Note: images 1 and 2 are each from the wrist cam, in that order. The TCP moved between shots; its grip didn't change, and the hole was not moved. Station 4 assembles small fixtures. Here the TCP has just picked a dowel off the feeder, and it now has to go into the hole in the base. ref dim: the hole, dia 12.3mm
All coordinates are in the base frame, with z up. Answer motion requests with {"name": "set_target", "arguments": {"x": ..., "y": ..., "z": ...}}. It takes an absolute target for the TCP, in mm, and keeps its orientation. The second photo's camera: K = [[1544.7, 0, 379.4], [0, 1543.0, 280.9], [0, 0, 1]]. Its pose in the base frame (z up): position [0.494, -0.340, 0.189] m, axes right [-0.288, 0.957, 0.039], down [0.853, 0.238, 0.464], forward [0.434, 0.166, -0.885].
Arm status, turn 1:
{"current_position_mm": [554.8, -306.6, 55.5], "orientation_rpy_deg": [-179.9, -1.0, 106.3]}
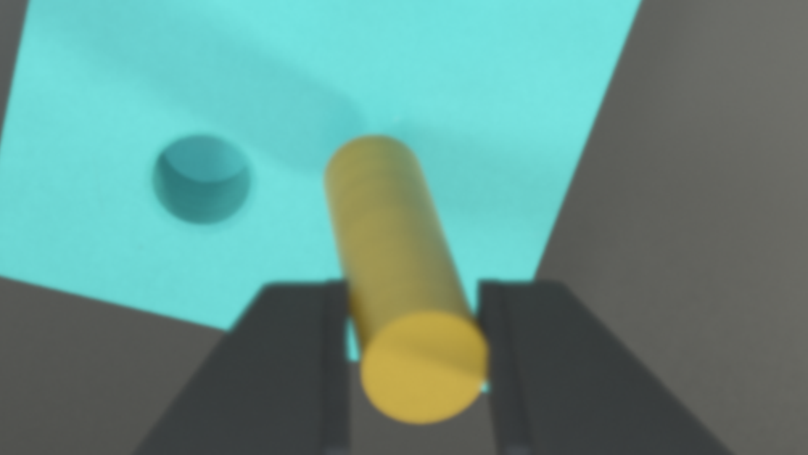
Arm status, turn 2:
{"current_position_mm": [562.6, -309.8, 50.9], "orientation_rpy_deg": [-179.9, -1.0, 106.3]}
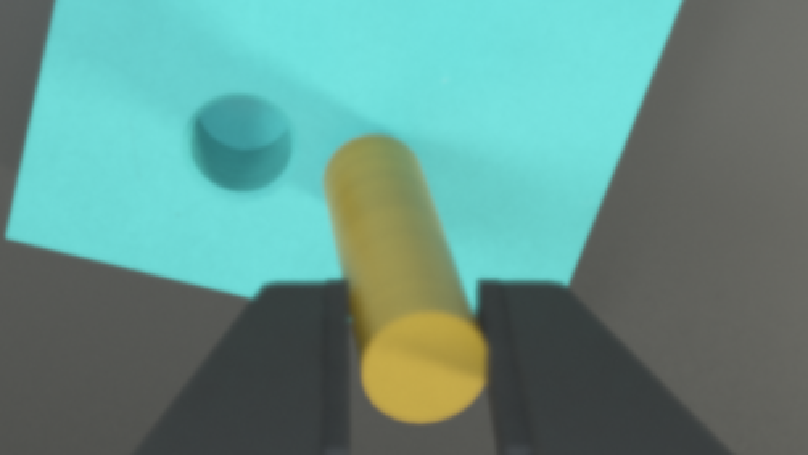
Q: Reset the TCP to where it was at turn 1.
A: {"name": "set_target", "arguments": {"x": 554.8, "y": -306.6, "z": 55.5}}

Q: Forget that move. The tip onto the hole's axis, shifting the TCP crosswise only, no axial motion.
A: {"name": "set_target", "arguments": {"x": 563.6, "y": -325.9, "z": 50.9}}

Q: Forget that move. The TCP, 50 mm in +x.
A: {"name": "set_target", "arguments": {"x": 612.6, "y": -309.8, "z": 50.9}}
